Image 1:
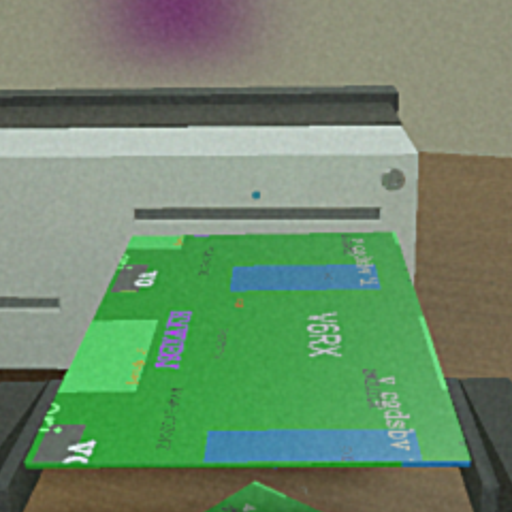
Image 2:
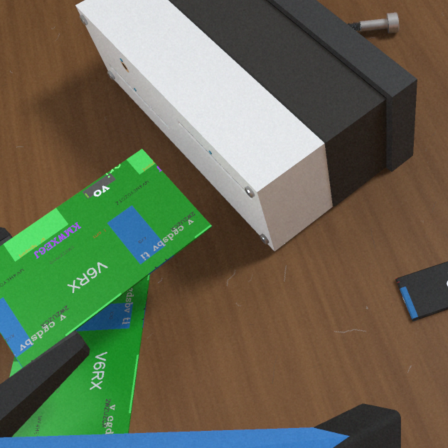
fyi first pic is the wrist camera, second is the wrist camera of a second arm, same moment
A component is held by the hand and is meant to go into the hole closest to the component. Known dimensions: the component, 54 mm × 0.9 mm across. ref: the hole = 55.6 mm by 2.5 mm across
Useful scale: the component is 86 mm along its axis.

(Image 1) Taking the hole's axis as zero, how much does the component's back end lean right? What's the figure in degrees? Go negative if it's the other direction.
0
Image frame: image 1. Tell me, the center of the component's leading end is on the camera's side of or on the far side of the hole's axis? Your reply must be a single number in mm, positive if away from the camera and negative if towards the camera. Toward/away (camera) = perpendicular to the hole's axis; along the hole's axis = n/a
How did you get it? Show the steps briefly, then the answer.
Image 1: tip at [262, 235], hole at [256, 215]
Image 2: tip at [175, 186], hole at [212, 158]
Let g be the gap along the axis, d the offset away from image 1's camera, and s the offset to the right in image 1
s ≈ 1.9 mm
In image 1 it looks 4.0 mm out along the axis: 0.27 g + 0.96 d - 0.02 s = 4.0
In image 2 it looks 19.5 mm out along the axis: 0.98 g + 0.17 d - 0.1 s = 19.5
Solving: g = 20.4 mm, d = -1.5 mm
=> -1.5
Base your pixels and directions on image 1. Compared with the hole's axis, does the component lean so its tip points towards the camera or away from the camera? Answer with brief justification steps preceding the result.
If it were straight, the component would be seen about 17° from end-on
It's seen about 19° from end-on
Its back end leans 19 - 17 = 2° away from the camera, so its tip points towards the camera
=> Towards
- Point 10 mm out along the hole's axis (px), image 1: [254, 227]
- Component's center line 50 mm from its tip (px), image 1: [254, 338]
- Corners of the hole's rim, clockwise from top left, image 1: [134, 210], [380, 209], [380, 219], [134, 220]
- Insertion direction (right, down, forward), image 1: [0.05, -0.28, 0.96]
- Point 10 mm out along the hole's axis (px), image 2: [194, 171]
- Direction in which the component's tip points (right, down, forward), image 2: [0.74, -0.59, 0.32]
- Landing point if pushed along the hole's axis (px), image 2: [215, 159]
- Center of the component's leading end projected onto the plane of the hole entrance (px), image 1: [265, 209]
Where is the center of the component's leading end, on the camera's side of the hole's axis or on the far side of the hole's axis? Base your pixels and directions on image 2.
Camera's side
